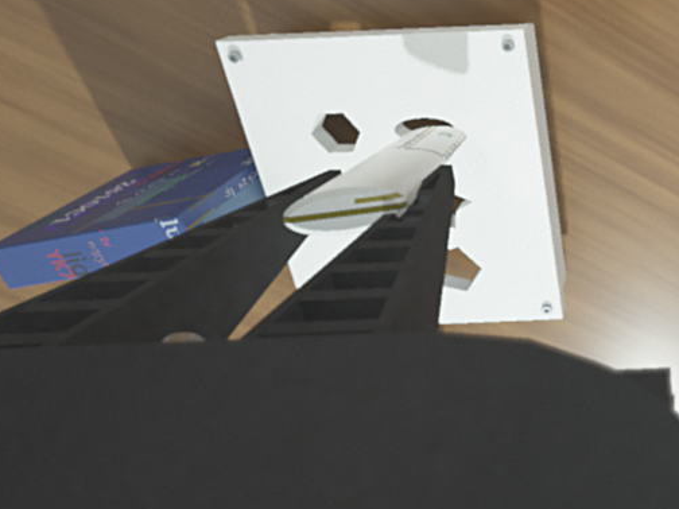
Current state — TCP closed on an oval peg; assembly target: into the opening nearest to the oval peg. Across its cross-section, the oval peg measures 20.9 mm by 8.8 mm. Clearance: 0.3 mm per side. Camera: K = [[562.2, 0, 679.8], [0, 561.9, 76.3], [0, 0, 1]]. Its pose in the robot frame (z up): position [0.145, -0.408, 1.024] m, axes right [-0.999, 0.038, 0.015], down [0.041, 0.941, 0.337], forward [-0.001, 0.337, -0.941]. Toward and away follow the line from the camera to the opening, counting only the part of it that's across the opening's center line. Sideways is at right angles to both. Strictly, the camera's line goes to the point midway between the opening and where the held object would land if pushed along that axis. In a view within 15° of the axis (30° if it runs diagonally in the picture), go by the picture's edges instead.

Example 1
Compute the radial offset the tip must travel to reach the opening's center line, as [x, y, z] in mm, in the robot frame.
[8.7, 1.8, 0.0]
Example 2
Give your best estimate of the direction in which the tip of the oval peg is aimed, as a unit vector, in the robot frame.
[0.23, 0.27, -0.93]
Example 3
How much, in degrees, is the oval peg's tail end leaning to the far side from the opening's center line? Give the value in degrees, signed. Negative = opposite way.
-21
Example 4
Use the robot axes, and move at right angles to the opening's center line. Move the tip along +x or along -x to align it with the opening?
+x
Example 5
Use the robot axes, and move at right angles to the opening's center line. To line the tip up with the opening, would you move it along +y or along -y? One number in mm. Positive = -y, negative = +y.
-1.8
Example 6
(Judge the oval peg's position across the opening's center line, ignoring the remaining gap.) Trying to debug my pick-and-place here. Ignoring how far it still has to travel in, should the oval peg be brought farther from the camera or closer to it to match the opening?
Farther
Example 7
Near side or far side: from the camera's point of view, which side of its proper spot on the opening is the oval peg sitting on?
Near side
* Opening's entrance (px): (424, 129)
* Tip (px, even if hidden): (433, 139)
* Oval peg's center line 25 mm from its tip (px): (417, 153)
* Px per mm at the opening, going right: 3.0
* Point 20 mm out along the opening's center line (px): (398, 156)
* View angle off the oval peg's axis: 13°
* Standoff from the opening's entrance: 12.4 mm
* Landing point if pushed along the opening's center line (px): (448, 123)
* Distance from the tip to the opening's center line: 8.9 mm
